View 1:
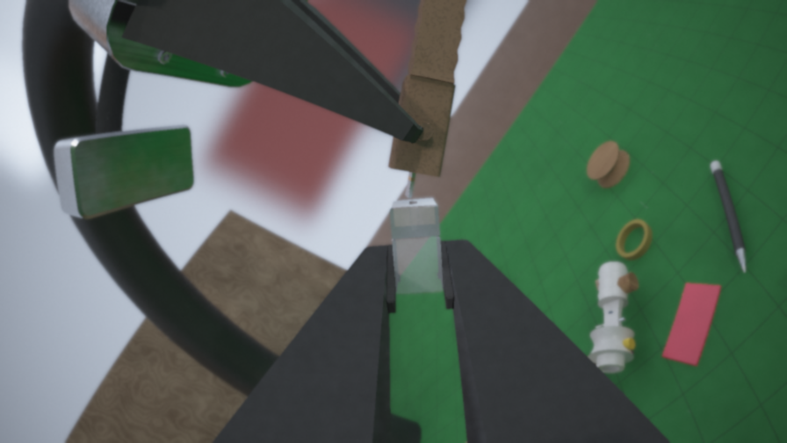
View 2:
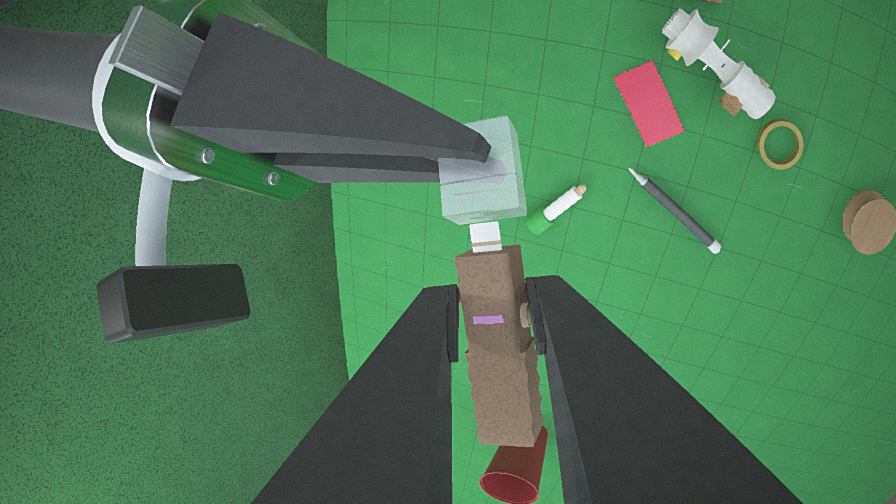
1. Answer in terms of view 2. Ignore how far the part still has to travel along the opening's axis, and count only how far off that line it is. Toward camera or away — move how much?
1.1 mm away from the camera.

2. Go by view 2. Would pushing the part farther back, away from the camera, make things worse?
No

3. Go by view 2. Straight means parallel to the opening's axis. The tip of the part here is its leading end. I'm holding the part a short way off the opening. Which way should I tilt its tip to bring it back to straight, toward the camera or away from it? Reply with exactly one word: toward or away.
away

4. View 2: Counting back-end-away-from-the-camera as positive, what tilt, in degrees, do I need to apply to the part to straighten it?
-14.1 degrees

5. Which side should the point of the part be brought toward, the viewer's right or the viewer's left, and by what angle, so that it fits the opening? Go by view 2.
The viewer's right, 2.7°

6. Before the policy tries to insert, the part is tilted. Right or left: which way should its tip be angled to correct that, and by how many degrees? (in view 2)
Right, 2.7 degrees

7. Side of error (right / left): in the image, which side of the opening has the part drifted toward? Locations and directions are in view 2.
Left
